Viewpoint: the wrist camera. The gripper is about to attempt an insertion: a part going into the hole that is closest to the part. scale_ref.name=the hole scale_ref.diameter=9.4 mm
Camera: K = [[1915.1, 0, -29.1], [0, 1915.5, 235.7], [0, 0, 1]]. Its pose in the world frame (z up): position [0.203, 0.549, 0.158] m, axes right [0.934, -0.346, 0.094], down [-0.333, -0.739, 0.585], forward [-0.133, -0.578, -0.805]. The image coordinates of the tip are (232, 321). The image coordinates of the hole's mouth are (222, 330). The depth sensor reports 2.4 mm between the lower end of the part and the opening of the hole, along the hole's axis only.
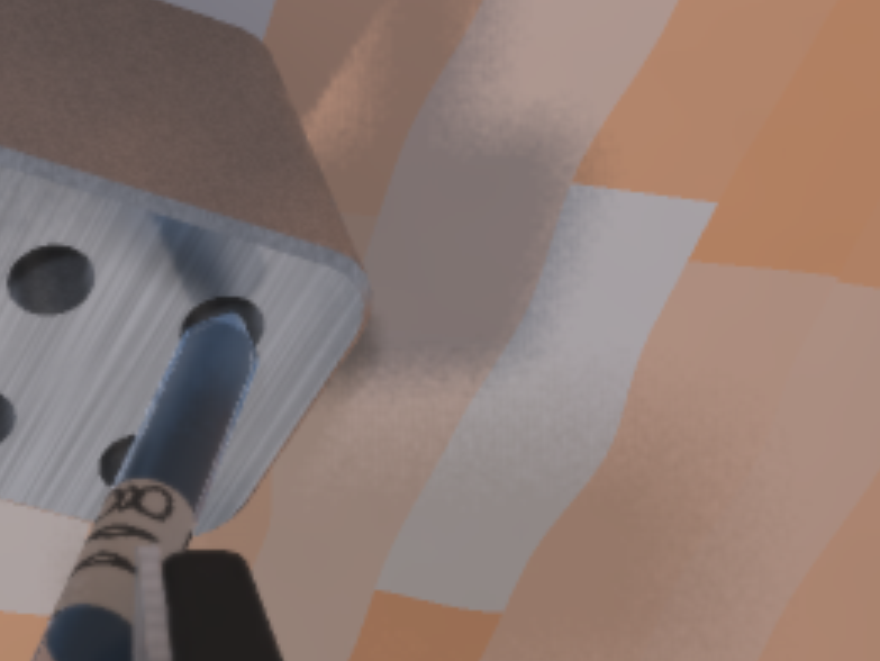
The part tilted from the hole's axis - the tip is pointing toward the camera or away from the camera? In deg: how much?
Away, 16 deg
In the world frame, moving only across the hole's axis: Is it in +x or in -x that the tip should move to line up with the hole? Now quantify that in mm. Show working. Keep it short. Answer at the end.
Move right ≈ -1.4 mm, along [1.00, -0.04, 0.00]
Move away from the camera ≈ 2.9 mm, along [-0.04, -1.00, 0.00]
x: -1.4 × 1.0 + 2.9 × -0.04 = -1.5 mm
Answer: -x, 1.5 mm
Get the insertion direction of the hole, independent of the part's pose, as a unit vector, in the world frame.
[0.00, 0.00, -1.00]
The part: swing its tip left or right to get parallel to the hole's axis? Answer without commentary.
Left
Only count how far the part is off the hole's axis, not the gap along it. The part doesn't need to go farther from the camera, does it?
Yes, it does.
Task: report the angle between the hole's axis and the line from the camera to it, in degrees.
41 deg
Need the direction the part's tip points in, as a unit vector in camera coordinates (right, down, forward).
[0.32, -0.45, 0.84]
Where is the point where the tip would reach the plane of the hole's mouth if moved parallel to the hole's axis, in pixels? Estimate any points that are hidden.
(228, 307)
